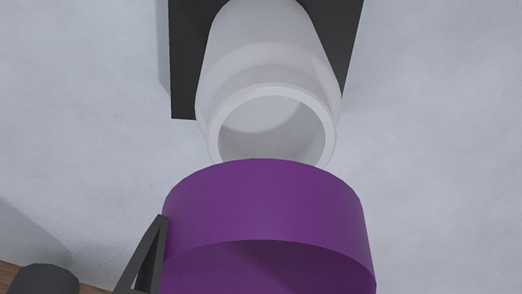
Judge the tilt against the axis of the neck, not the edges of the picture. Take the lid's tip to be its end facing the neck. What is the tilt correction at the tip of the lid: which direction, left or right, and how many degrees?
Left, 3.3°

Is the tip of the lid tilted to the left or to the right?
The tip is tilted to the right.

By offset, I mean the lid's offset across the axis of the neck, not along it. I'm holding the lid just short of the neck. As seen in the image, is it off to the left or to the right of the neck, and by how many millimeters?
To the left, 4.9 mm

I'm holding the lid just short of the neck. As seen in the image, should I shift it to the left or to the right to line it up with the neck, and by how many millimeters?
To the right, 4.9 mm

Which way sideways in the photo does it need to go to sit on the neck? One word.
right

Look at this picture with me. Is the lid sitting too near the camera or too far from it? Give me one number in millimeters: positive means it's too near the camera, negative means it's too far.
+4.8 mm

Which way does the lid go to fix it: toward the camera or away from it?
Away from the camera, 4.8 mm.

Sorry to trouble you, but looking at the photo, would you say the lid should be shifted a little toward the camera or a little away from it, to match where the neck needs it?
away

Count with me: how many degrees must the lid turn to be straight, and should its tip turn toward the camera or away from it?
14.0 degrees, away from the camera.

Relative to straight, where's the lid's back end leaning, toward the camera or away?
It's leaning away from the camera.
